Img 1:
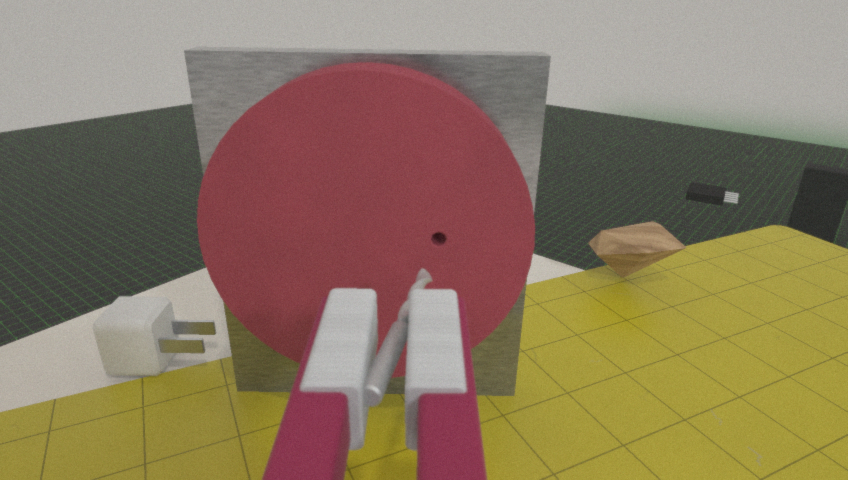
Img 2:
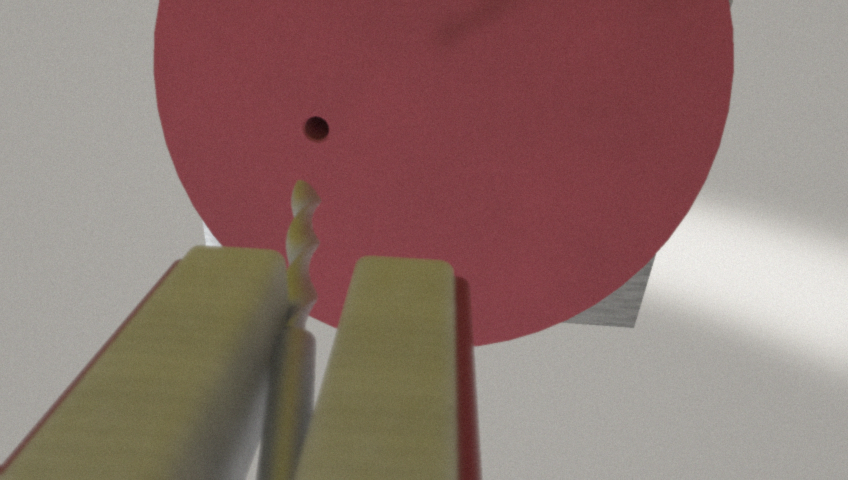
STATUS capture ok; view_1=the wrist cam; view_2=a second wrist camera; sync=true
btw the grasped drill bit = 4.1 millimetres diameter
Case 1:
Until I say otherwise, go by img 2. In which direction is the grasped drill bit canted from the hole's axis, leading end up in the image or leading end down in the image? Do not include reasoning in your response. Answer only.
Up

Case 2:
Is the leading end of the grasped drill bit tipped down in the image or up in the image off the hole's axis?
Up

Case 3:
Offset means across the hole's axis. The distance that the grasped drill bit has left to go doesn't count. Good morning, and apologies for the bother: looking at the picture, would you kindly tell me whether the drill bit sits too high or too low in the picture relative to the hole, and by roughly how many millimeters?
Too low, by 1 mm

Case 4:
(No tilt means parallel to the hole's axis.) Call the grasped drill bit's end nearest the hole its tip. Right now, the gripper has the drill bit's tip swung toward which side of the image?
Left

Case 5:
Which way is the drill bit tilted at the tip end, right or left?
Left
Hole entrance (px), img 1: [438, 239]
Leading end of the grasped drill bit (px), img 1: [426, 274]
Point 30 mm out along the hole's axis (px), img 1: [441, 289]
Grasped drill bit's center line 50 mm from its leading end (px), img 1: [376, 381]
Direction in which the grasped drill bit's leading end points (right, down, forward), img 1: [0.18, -0.32, 0.93]
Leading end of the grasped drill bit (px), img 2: [307, 190]
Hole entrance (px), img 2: [316, 128]
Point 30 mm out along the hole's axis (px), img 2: [270, 195]
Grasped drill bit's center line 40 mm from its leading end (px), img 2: [288, 422]
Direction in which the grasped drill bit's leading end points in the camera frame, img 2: [-0.13, -0.57, 0.81]
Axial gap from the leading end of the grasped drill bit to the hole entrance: 25 mm
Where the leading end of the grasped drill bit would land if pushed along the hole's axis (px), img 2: [337, 136]
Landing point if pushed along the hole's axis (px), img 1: [426, 235]
